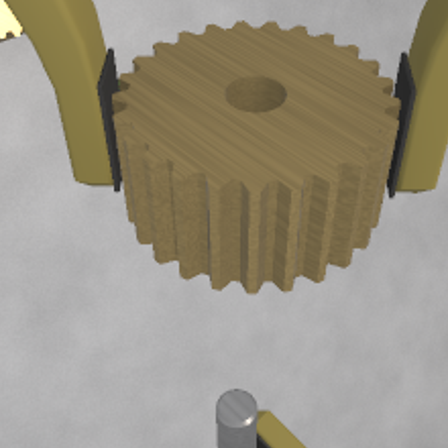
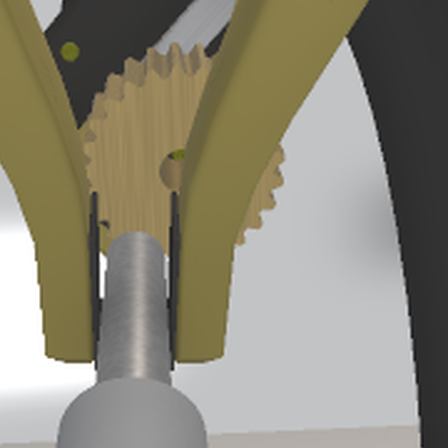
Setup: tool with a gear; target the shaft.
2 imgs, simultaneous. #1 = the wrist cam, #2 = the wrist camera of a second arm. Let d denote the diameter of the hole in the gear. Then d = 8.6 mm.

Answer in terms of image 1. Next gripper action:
Move the gear 2.5 mm left and 9.3 mm towards the camera. Then push it straight on.

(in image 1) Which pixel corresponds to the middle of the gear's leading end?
(252, 193)

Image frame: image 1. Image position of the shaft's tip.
(236, 406)

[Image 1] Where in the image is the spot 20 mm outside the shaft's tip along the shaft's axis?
(236, 348)

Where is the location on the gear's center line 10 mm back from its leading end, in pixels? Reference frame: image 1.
(254, 145)

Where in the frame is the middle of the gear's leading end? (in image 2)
(182, 171)

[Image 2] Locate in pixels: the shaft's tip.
(135, 256)

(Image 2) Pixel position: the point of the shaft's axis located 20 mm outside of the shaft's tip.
(136, 204)

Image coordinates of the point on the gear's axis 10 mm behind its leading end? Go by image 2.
(180, 154)

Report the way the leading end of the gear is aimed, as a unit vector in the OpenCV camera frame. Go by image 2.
[-0.01, 0.54, -0.84]

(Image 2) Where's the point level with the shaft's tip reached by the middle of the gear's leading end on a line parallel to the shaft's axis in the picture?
(195, 286)

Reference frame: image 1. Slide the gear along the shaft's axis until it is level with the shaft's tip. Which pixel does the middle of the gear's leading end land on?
(249, 364)
